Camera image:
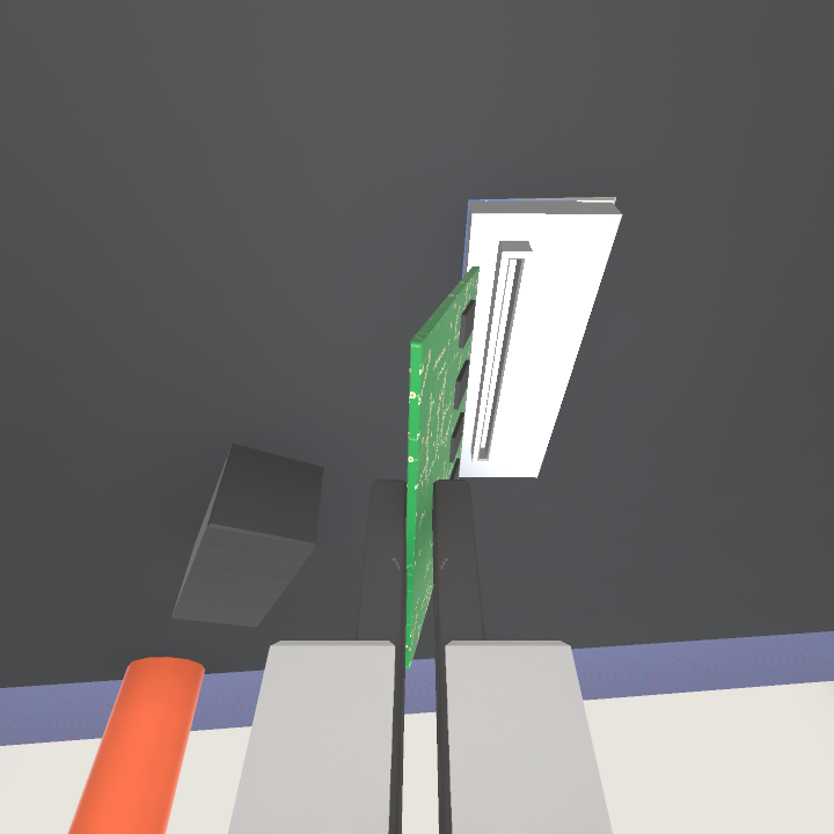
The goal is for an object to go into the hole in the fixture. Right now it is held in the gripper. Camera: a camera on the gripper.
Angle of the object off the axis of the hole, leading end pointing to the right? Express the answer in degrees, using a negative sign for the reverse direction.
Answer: +11
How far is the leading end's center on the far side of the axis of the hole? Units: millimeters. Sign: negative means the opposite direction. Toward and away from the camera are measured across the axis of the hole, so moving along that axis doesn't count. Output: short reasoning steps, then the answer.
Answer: Leading end at (463, 404), hole at (496, 380)
Gap along the axis ≈ 12.6 mm
Pushed straight in, it lands at (460, 375)
Its miss has a component of 11.0 px nearer to the camera
Scale that way ≈ 2.6 px/mm
Offset = 11.0 / 2.6 = 4.2 mm
=> -4.2
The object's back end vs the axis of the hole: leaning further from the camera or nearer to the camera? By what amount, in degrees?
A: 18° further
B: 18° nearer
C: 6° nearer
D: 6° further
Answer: B
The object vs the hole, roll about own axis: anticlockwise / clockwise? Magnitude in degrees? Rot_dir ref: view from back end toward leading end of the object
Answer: 0°
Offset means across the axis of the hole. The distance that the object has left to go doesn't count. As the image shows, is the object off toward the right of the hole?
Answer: No
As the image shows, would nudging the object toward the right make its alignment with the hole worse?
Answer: No
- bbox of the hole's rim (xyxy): [479, 262, 522, 459]
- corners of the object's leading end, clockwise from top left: (472, 272), (479, 272), (456, 503), (451, 502)
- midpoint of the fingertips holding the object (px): (420, 497)
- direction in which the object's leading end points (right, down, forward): [0.25, -0.48, 0.84]
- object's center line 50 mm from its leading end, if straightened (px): (481, 582)
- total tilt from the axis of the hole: 21°
